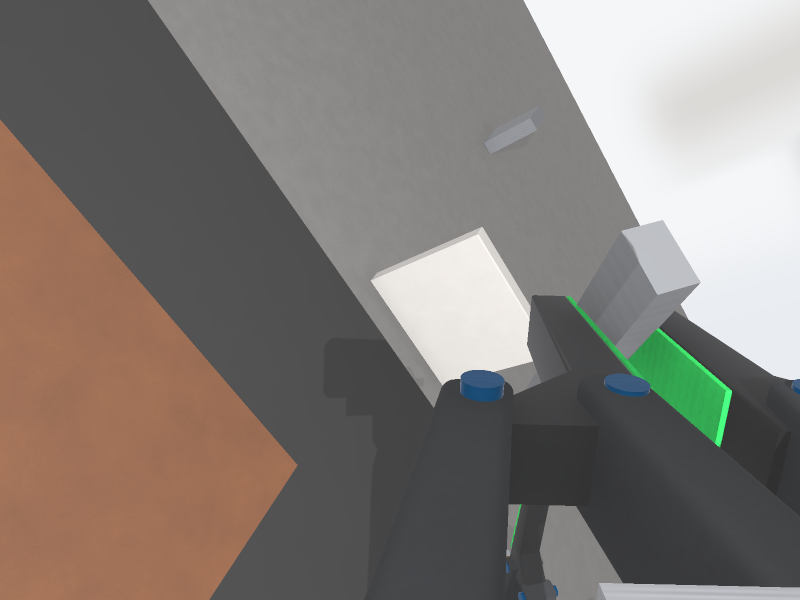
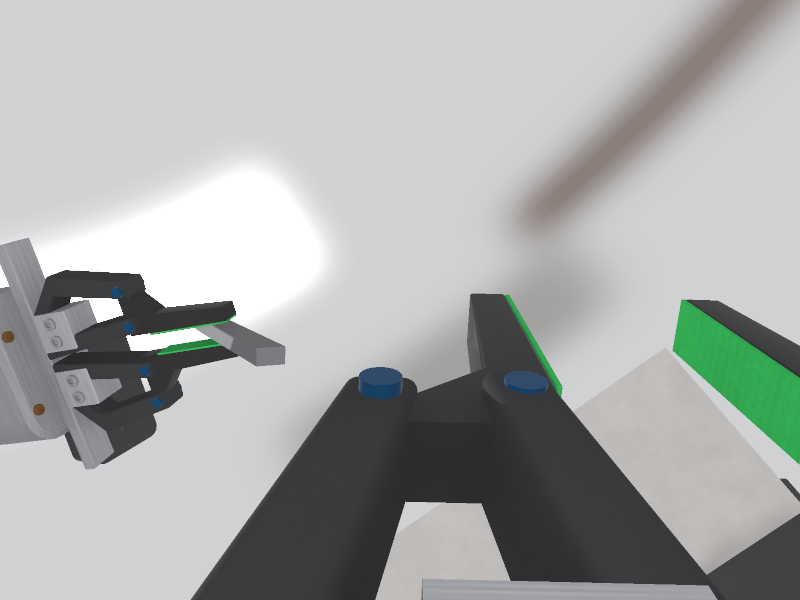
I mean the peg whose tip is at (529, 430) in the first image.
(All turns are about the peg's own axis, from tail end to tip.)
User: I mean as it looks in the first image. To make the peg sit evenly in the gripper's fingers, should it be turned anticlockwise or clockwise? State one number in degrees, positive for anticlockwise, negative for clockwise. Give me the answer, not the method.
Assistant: -19

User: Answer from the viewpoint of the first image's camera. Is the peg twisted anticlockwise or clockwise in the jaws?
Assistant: Anticlockwise
